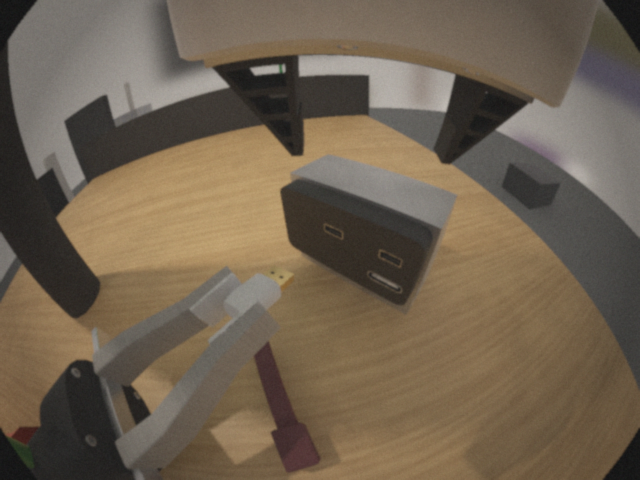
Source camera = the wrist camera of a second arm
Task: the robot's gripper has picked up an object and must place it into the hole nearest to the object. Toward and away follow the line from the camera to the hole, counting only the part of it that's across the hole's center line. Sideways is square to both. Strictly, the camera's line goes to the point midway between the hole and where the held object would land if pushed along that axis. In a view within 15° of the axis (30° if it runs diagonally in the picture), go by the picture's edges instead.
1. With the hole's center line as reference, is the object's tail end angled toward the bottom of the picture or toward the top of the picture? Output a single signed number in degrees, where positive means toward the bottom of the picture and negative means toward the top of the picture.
-1

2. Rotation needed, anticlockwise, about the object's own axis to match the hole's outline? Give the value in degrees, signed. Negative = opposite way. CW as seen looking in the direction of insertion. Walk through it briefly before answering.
Across its leading end, its midline runs from (274, 268) to (294, 277)
Matched to the hole, that would run from (274, 268) to (294, 277)
So it's rolled about 0°
Answer: 0

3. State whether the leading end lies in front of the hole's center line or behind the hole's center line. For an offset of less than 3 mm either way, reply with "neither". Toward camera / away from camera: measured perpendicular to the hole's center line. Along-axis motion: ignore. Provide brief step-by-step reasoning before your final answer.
Leading end at (284, 272), hole at (333, 231)
Gap along the axis ≈ 40.7 mm
Pushed straight in, it lands at (334, 230)
Its miss has a component of 1.6 px toward the viewer
Scale that way ≈ 1.06 px/mm
Offset = 1.6 / 1.06 = 1.5 mm
Answer: neither

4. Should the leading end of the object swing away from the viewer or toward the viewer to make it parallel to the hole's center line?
Toward

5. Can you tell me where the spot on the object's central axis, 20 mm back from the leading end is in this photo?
(256, 294)

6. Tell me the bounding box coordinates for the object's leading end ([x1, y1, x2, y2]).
[274, 264, 294, 281]

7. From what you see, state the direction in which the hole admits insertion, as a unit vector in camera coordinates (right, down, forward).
[0.63, -0.54, 0.56]

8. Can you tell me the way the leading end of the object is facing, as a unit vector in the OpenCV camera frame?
[0.49, -0.38, 0.78]

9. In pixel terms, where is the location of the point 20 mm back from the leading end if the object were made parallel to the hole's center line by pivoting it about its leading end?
(253, 298)
